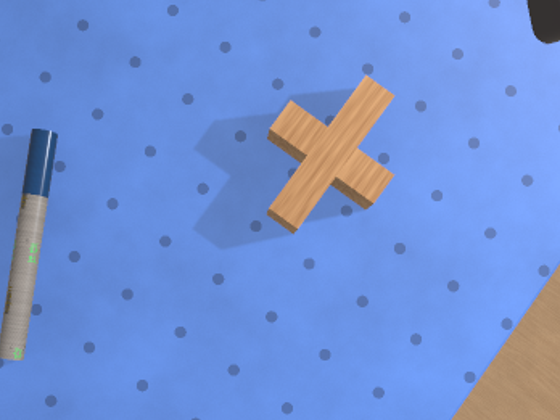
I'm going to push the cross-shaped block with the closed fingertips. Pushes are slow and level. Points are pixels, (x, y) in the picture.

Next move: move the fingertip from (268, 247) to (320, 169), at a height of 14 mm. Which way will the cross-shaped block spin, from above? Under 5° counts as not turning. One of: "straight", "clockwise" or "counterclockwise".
straight
